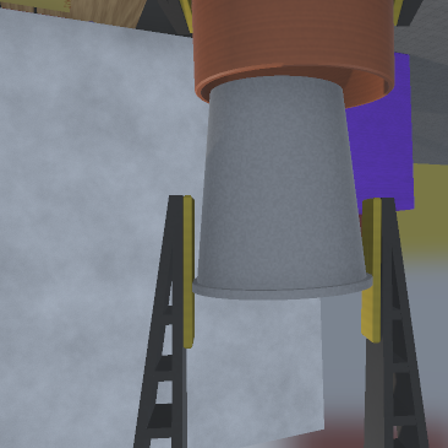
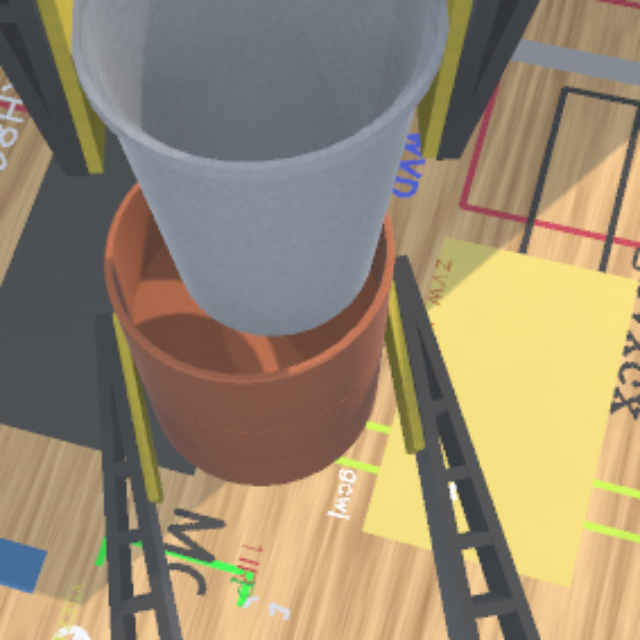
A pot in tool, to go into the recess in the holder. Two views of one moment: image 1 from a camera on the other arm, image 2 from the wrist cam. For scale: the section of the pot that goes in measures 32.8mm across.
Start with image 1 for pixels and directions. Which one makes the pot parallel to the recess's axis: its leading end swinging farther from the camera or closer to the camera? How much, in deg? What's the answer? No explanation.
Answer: 0 deg
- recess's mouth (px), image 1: (294, 94)
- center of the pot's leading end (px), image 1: (276, 94)
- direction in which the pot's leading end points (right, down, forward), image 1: [-0.03, -1.00, -0.04]
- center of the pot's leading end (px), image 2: (275, 249)
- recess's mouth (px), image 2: (247, 249)
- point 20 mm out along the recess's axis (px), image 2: (237, 169)
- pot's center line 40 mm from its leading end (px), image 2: (260, 60)
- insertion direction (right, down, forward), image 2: [0.07, 0.29, 0.95]
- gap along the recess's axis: 0 mm
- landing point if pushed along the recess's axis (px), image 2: (275, 249)
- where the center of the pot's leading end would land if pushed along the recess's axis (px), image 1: (276, 93)
